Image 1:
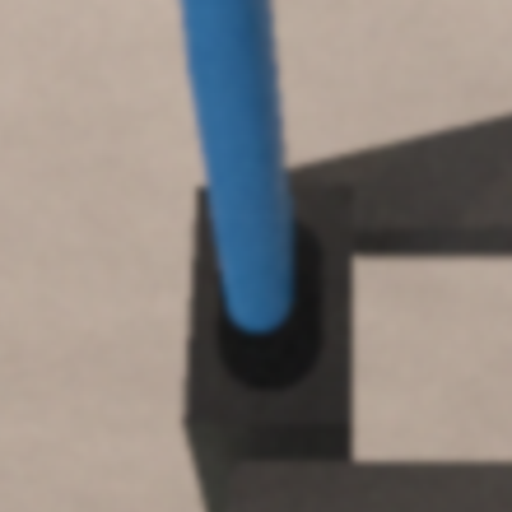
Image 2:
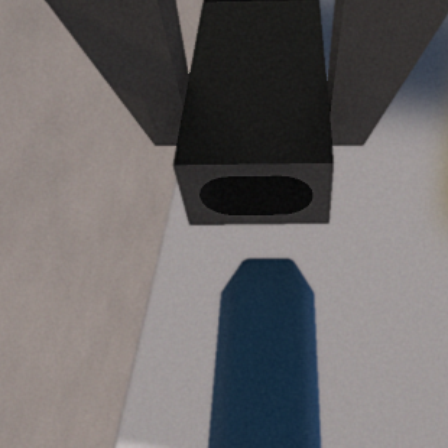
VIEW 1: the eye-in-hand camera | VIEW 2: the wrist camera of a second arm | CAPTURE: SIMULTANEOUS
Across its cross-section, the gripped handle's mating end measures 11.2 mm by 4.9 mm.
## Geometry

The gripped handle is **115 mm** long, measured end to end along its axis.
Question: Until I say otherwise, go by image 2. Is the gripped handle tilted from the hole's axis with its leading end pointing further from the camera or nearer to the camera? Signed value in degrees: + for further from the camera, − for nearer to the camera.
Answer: 0
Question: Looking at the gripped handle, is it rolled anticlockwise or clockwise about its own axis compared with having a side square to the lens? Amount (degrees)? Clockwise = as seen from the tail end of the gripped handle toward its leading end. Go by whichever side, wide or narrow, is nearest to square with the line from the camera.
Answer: 3° anticlockwise
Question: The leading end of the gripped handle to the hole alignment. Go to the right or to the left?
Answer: Left
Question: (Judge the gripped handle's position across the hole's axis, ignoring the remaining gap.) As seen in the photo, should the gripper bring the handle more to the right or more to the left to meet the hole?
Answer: It should bring it more to the left.
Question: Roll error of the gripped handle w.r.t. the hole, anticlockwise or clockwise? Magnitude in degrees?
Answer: 0°
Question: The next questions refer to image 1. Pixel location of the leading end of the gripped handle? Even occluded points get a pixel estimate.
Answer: (262, 278)
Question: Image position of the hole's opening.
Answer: (271, 299)
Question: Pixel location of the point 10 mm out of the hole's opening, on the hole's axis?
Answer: (266, 256)
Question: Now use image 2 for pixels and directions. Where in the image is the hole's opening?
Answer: (256, 196)
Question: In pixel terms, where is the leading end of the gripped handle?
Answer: (268, 263)
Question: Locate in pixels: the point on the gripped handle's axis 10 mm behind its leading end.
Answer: (266, 347)
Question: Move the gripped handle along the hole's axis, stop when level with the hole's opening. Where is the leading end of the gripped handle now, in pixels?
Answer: (269, 197)
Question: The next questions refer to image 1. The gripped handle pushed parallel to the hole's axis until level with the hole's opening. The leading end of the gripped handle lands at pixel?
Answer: (267, 320)
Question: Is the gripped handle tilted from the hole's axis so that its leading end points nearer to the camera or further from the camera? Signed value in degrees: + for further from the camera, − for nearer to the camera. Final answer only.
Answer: 0
